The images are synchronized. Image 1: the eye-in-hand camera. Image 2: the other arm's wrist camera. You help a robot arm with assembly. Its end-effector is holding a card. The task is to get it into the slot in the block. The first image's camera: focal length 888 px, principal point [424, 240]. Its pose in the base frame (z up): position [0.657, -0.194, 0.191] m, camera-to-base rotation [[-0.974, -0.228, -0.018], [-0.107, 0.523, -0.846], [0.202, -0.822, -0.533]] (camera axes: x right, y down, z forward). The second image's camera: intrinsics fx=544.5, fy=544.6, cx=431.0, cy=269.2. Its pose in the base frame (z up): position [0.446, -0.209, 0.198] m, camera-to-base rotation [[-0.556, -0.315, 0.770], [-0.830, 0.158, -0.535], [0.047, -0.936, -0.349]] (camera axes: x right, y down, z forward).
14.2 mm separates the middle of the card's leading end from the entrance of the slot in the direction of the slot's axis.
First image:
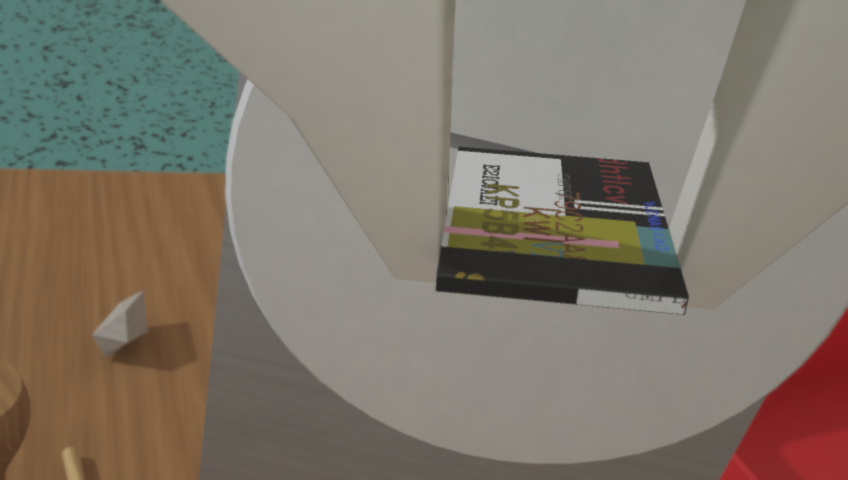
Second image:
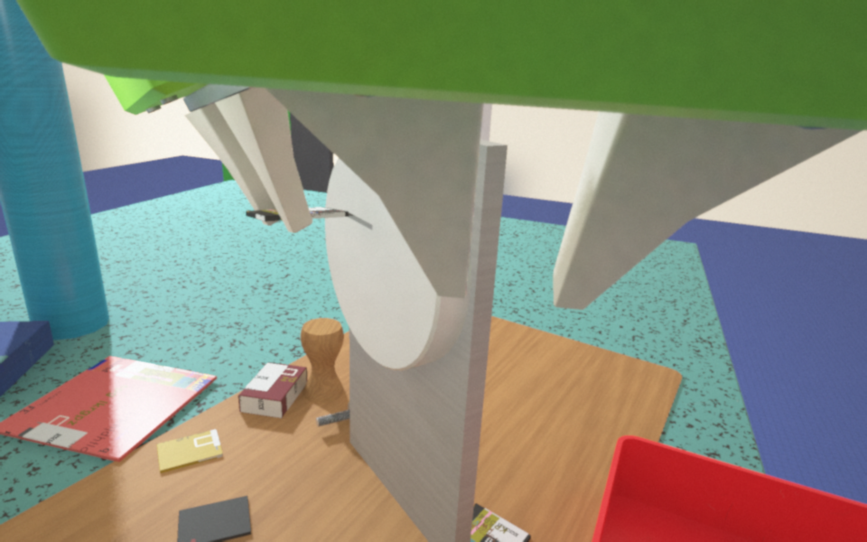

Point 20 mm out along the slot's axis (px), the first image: [476, 217]
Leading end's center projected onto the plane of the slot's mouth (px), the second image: [367, 208]
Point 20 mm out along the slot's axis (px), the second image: [314, 225]
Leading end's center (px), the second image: [335, 211]
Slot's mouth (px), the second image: [359, 220]

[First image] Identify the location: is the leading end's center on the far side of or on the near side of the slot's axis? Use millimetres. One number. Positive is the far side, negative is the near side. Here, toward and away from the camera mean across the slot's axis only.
-5

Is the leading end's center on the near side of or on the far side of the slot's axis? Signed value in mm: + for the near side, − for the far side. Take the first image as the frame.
+5
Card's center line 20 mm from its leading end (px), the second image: [286, 214]
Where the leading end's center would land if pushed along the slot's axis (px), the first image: [550, 116]

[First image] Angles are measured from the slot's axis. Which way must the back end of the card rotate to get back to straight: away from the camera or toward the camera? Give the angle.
Away from the camera, 3.0°

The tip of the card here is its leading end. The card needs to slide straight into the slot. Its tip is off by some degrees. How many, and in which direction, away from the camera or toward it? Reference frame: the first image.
3.0 degrees, away from the camera.

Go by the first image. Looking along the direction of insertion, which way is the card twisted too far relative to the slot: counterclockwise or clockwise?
counterclockwise
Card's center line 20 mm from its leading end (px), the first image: [556, 235]

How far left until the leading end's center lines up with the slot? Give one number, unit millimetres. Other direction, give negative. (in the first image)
+9

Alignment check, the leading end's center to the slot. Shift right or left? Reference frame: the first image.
Left
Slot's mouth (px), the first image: [484, 148]
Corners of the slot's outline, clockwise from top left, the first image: [404, 121], [568, 160], [563, 174], [401, 136]
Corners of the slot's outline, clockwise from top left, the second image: [346, 211], [372, 224], [372, 230], [346, 216]
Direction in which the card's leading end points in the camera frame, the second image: [0.83, -0.11, 0.55]
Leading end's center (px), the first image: [552, 161]

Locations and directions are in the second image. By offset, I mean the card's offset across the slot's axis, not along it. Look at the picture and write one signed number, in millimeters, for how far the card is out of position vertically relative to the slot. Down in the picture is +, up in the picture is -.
-5 mm

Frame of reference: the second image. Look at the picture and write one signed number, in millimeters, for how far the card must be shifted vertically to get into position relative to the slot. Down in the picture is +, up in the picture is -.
+5 mm
